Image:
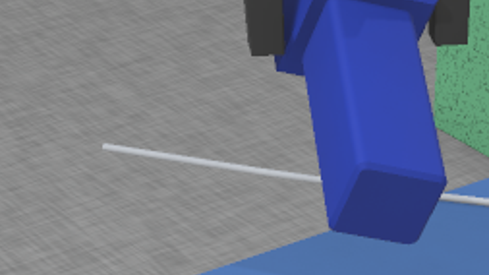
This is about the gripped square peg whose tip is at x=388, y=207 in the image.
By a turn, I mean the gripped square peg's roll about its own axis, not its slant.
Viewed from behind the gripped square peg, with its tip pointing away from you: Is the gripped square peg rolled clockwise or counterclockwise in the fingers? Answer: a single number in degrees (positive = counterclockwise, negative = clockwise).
19

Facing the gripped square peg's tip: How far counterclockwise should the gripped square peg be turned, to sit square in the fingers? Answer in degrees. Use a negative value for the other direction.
19

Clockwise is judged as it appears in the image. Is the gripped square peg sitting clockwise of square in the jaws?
yes

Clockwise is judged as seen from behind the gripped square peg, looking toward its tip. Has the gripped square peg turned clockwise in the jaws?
no
